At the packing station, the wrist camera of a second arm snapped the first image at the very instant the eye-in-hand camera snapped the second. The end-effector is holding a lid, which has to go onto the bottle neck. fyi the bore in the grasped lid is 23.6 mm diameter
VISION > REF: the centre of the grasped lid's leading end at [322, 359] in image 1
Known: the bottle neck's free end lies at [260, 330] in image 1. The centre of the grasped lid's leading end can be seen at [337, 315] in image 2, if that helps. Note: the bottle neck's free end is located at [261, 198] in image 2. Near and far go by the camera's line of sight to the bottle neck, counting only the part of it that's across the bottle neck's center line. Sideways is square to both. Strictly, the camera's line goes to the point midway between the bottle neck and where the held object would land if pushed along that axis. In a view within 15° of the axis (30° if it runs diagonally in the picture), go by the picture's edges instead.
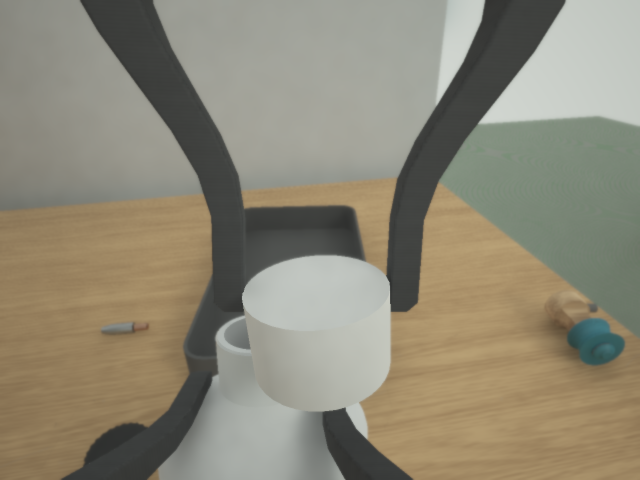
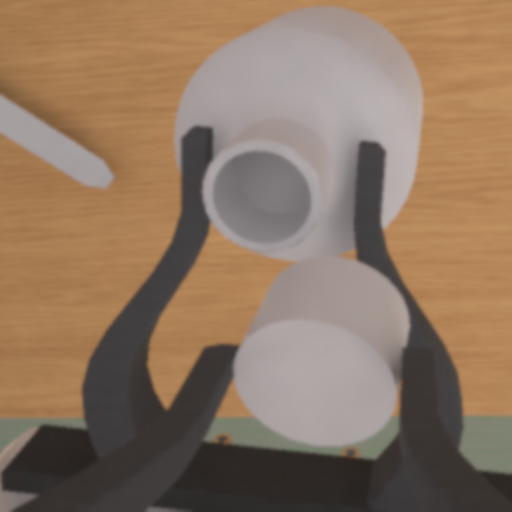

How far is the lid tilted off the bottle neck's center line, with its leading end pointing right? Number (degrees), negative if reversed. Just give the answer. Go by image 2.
1
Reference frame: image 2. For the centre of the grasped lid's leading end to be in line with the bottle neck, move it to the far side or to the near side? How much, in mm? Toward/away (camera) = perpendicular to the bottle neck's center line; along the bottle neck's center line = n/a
14.1 mm to the near side
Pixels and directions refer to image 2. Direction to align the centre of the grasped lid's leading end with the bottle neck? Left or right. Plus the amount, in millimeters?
21.7 mm left
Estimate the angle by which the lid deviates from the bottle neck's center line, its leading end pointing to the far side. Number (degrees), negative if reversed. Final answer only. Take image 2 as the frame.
-9
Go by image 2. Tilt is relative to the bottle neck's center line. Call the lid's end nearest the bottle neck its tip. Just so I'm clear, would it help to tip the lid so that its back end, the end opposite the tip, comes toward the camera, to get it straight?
Yes
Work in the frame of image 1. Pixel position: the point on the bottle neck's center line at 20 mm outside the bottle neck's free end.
[257, 256]
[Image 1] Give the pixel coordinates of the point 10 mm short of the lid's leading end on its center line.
[318, 318]
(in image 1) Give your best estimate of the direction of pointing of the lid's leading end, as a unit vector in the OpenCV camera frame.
[0.07, 0.92, 0.39]
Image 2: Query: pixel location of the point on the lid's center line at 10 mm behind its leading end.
[324, 354]
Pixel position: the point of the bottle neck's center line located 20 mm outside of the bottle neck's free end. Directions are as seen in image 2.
[227, 247]
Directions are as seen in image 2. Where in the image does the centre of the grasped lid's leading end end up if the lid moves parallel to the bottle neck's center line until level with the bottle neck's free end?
[340, 303]
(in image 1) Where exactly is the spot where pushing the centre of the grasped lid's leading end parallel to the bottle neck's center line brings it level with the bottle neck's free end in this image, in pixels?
[322, 378]
